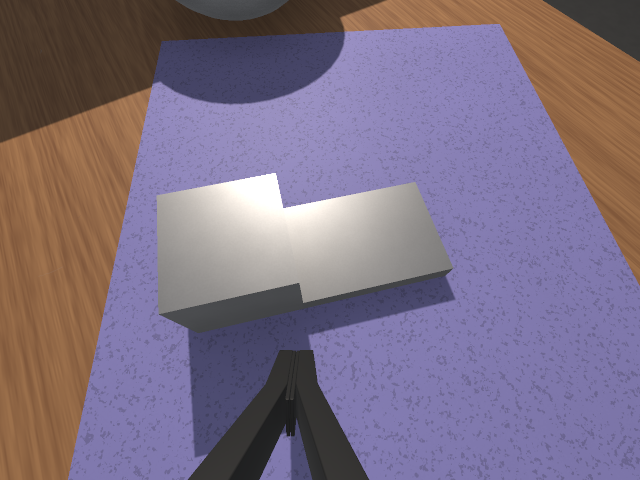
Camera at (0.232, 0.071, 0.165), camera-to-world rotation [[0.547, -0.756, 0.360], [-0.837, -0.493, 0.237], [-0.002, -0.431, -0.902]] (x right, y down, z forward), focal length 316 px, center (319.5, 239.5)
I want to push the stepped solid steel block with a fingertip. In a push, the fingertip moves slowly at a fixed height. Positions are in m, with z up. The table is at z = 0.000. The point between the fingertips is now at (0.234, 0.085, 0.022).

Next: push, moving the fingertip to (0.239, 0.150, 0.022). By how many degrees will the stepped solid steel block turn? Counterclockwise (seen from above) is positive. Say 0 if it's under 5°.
-21
